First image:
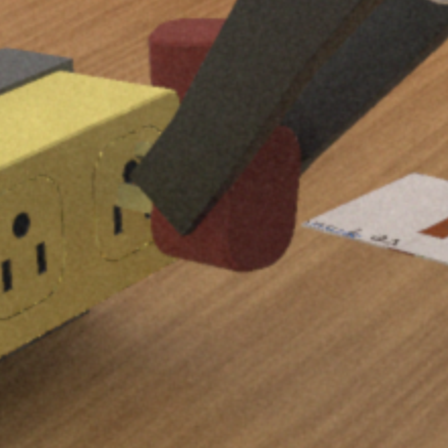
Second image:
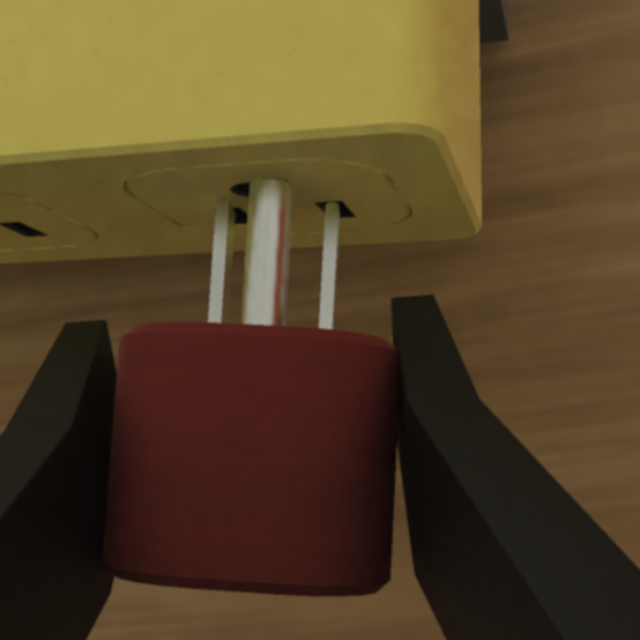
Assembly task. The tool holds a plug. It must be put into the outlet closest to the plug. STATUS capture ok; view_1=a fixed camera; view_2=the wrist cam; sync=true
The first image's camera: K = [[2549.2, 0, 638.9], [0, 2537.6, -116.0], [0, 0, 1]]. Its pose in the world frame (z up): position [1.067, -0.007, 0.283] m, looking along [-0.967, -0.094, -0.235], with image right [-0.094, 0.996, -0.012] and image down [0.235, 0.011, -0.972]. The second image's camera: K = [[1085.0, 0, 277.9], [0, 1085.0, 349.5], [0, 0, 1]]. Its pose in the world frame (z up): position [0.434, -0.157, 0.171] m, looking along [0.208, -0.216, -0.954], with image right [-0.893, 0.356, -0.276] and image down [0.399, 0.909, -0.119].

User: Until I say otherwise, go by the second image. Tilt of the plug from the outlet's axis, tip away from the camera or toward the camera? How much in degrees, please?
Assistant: 1° toward
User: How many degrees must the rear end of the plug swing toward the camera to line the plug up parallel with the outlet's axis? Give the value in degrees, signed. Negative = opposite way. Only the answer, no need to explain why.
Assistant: +1
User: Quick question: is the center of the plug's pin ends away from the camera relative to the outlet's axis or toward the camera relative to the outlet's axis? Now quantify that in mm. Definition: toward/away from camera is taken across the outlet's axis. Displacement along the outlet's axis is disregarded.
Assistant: 5.7 mm toward
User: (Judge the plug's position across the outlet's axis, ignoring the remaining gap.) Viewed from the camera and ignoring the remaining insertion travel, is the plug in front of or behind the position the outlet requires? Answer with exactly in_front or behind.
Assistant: in_front
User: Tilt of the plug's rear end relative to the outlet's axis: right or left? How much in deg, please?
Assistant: 3° left
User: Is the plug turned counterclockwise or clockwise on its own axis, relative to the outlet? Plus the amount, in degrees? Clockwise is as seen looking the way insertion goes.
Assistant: 12° clockwise
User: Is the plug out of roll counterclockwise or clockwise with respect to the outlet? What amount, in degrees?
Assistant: 12° clockwise
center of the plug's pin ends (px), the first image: (137, 171)
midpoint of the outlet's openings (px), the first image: (132, 193)
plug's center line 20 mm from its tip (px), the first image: (196, 184)
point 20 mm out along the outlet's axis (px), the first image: (193, 204)
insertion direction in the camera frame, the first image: [-0.89, -0.10, 0.45]
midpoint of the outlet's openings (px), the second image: (273, 202)
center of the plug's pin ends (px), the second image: (276, 194)
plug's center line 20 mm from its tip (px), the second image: (265, 370)
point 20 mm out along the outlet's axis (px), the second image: (272, 370)
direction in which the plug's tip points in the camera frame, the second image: [0.06, -0.99, 0.11]
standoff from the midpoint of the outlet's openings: 0.6 mm
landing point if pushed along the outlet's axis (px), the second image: (276, 190)
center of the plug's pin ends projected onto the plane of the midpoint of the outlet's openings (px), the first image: (135, 171)
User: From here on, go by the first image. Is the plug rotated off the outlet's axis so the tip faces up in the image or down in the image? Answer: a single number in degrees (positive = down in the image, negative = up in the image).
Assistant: -1
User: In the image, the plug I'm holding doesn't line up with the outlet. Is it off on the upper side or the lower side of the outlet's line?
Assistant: upper
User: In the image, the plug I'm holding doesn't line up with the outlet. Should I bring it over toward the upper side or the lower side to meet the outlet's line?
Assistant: lower
